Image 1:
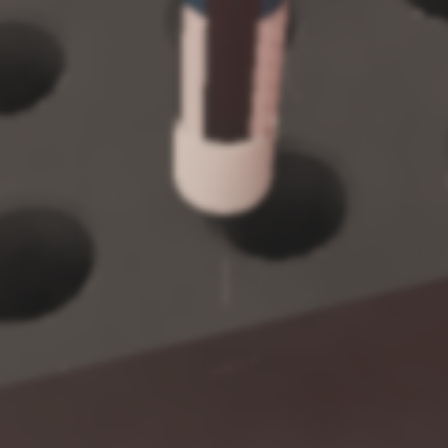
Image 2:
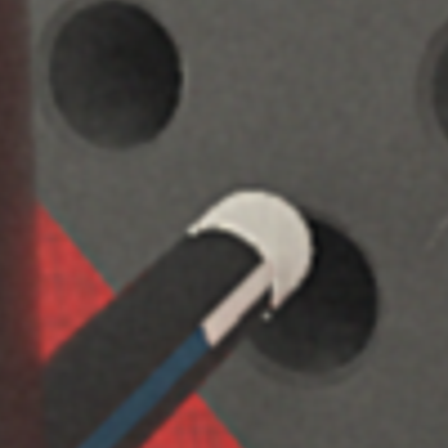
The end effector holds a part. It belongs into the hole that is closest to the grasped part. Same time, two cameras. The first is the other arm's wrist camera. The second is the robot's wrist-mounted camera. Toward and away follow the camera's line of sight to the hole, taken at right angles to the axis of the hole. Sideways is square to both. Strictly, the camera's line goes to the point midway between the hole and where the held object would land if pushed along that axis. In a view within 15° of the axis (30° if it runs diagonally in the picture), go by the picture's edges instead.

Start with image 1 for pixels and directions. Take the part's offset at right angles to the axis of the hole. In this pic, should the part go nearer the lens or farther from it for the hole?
Nearer
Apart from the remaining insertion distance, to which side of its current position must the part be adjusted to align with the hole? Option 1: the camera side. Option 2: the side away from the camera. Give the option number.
1
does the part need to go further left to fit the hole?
no
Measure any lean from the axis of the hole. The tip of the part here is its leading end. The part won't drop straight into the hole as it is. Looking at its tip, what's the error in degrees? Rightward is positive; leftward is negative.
-10°
